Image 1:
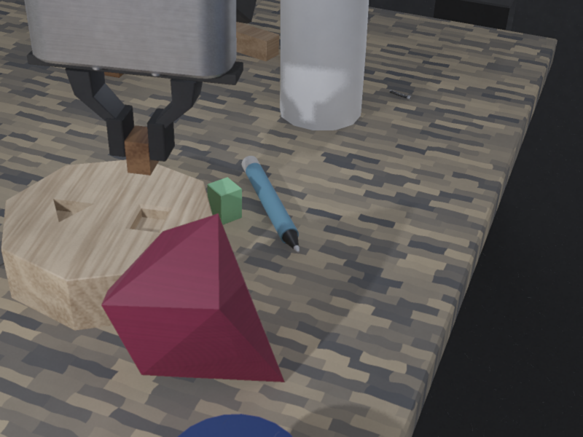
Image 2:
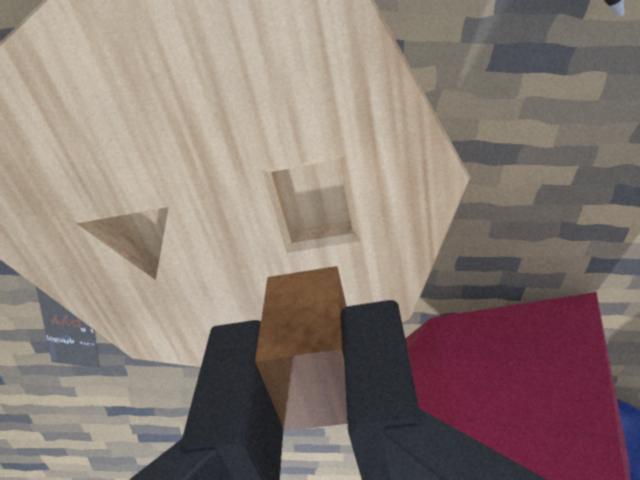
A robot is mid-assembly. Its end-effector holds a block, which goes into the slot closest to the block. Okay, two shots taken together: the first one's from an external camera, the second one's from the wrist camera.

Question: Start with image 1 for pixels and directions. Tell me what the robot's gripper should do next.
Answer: It's lined up and straight, so guide it straight in.
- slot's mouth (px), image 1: (149, 217)
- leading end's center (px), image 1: (144, 165)
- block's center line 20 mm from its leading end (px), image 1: (141, 137)
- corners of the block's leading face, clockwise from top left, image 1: (138, 156), (160, 158), (150, 175), (127, 172)
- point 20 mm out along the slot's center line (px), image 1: (146, 191)
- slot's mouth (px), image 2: (313, 207)
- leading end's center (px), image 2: (312, 307)
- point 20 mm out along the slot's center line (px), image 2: (312, 249)
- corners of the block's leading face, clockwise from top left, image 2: (267, 276), (337, 265), (353, 335), (290, 344)
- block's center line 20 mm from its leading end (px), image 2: (311, 384)
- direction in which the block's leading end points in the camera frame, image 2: [0.00, -0.57, 0.82]
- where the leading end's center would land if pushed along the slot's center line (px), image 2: (314, 210)
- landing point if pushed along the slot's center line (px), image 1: (148, 218)
